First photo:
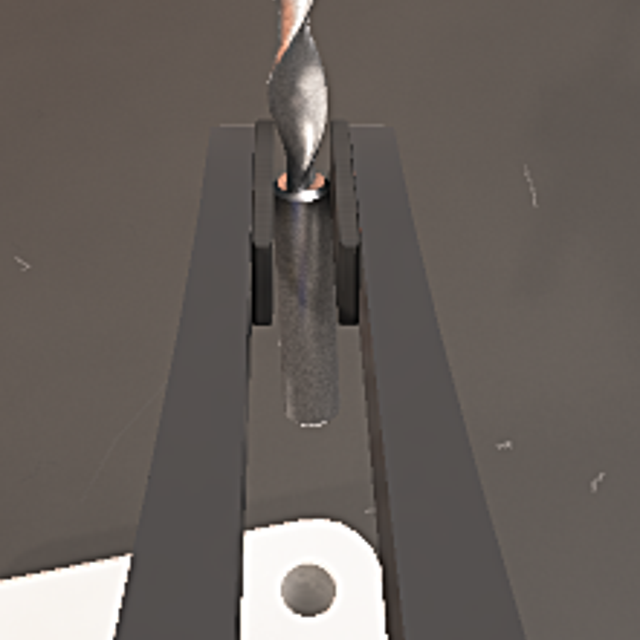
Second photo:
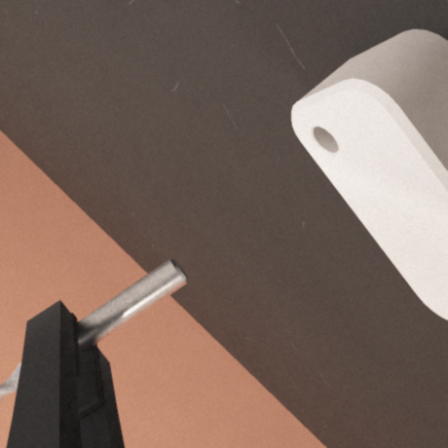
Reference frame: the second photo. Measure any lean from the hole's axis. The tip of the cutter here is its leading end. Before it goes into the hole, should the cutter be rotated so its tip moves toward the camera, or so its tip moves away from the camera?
It should be rotated so its tip moves away from the camera.
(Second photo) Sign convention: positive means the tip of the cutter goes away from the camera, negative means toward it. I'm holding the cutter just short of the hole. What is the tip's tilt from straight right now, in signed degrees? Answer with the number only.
-19
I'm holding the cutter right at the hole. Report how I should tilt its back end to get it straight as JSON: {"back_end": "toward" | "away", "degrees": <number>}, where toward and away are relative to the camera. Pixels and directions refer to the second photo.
{"back_end": "toward", "degrees": 19}
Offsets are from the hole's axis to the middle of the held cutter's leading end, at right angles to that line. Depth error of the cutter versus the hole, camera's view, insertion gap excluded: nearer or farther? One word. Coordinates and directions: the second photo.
nearer
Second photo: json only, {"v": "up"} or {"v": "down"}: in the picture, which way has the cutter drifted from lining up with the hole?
{"v": "down"}
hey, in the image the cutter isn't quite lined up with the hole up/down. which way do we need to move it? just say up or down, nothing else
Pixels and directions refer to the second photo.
up
